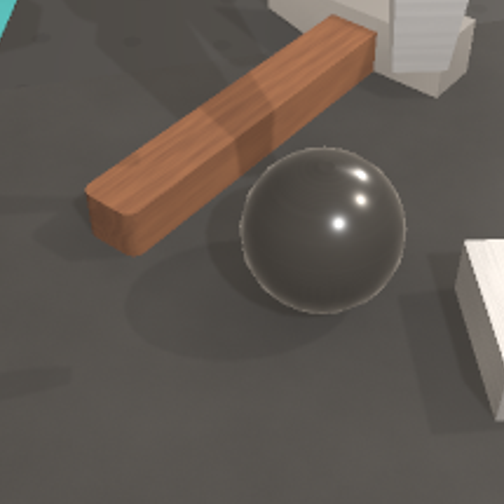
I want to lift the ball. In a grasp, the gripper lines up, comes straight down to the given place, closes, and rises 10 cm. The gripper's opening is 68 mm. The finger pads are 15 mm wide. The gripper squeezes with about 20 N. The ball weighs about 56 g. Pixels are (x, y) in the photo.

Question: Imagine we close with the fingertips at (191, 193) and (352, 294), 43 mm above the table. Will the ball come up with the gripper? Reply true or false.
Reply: false
